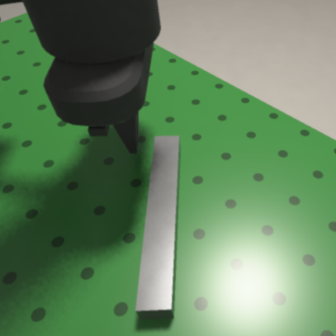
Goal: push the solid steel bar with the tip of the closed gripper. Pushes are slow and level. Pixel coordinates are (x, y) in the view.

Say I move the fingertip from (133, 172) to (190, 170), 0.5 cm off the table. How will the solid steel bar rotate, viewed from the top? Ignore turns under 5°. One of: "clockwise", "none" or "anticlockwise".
clockwise
